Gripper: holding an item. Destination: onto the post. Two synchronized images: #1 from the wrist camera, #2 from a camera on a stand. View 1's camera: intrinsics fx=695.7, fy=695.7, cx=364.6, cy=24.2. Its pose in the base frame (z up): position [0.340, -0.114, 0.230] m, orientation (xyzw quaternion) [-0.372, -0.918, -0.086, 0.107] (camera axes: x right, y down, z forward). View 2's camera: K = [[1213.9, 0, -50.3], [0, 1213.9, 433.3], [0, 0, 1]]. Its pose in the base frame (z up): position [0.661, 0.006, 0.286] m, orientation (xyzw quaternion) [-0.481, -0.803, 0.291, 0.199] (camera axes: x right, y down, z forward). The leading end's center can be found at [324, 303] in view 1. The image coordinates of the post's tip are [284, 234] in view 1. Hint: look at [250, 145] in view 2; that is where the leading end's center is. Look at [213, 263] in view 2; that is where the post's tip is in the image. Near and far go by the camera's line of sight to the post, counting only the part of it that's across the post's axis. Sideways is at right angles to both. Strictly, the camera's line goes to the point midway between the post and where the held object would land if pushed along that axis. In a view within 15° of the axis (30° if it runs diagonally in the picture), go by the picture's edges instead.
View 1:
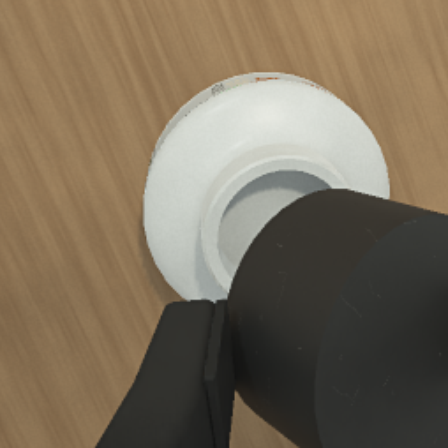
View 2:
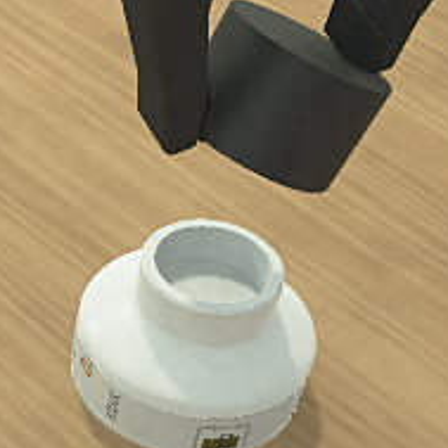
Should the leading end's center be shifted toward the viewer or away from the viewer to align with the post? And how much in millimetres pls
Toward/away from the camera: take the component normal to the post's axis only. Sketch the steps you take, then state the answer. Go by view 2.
View 2: leading end at [250, 145], post at [213, 263]
View 1: leading end at [324, 303], post at [284, 234]
Let g be the gap along the axis, d the offset away from view 2's camera, and s the offset to the right in view 2
s ≈ 1.5 mm
In view 2 it looks 33.8 mm out along the axis: 0.78 g + 0.63 d = 33.8
In view 1 it looks 2.3 mm across the axis (right is positive): 0.84 d + 0.54 s = 2.3
Solving: g = 41.9 mm, d = 1.8 mm
Final answer: toward, 1.8 mm

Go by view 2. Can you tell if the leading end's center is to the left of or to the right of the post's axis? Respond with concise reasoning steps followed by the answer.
Leading end at [250, 145], post at [213, 263]
Gap along the axis ≈ 42.0 mm
Pushed straight on, it lands at [219, 260]
Its miss has a component of 5.1 px to the right
Scale that way ≈ 3.35 px/mm
Offset = 5.1 / 3.35 = 1.5 mm
Final answer: right

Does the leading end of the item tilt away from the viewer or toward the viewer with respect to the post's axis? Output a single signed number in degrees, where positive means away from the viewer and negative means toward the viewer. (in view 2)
-20

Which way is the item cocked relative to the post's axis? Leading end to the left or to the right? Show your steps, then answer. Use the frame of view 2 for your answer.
Leading end at [250, 145]
30 mm back along its center line: [311, 46]
If it were straight, that would be at [276, 48]
The difference has a component of 33.4 px to the right
At about 3.9 px/mm, that's 33.4 / 3.9 = 8.6 mm
Its rear end leans asin(8.6 / 30) = 17° that way, so its leading end points to the left
Final answer: left
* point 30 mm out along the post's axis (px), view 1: [303, 282]
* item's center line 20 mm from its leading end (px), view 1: [386, 333]
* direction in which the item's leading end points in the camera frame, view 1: [-0.64, 0.02, 0.77]
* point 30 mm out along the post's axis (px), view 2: [234, 182]
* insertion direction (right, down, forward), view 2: [-0.04, 0.66, 0.75]
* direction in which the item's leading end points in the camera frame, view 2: [-0.41, 0.75, 0.52]
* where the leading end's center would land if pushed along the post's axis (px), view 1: [292, 231]
